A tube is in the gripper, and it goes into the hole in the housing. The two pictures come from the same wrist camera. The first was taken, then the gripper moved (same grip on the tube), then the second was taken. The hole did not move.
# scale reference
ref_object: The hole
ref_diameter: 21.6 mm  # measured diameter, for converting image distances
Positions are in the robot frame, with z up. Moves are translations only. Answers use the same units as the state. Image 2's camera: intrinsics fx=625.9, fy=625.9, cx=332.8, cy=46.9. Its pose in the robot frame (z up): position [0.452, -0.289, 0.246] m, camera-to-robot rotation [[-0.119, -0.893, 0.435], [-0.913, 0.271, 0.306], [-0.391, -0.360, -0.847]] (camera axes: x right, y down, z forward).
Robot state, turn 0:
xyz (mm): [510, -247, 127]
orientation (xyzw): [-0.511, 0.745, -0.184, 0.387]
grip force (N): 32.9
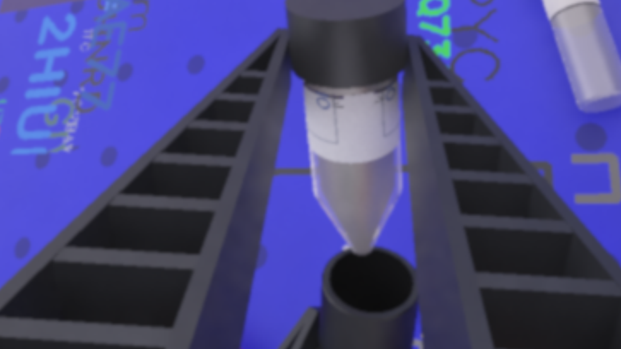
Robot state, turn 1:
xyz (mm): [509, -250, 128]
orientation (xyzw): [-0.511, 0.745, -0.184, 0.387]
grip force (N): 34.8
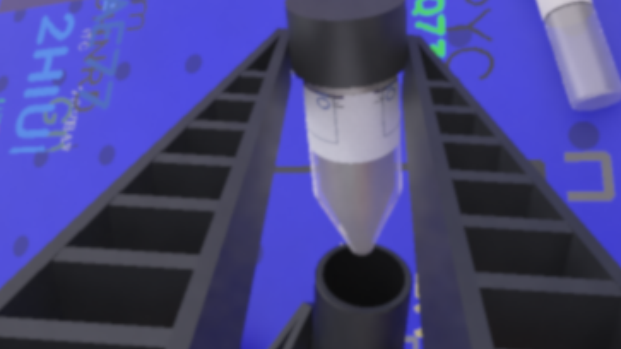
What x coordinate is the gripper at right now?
509 mm
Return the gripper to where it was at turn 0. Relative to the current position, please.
[1, 3, -1]
